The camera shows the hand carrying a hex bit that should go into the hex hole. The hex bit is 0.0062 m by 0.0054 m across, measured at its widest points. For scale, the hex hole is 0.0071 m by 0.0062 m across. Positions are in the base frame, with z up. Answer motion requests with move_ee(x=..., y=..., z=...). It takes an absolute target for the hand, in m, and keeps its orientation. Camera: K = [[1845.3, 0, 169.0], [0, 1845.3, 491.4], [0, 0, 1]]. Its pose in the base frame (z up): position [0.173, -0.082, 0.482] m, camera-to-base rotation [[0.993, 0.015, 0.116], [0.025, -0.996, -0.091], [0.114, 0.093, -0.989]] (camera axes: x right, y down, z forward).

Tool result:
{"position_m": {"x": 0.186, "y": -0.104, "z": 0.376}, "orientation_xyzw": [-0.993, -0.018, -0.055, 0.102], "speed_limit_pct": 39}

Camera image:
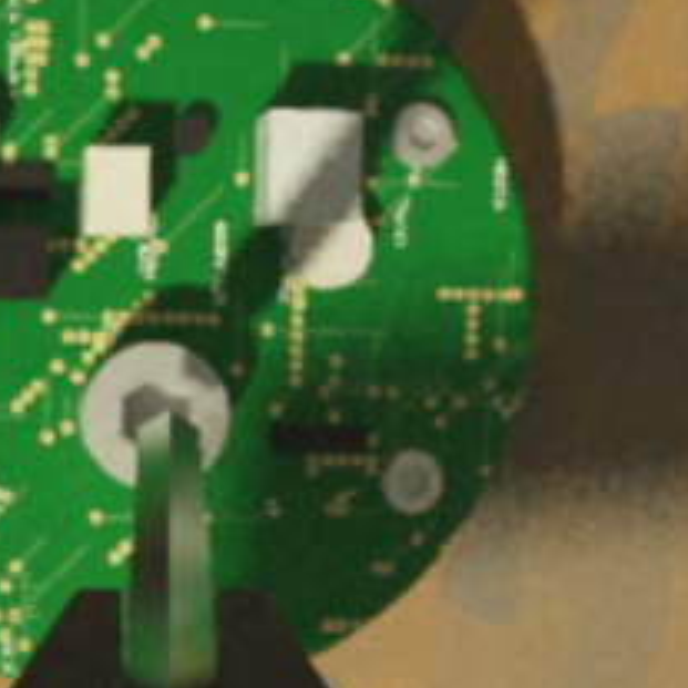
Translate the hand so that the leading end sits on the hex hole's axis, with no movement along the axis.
move_ee(x=0.186, y=-0.102, z=0.376)
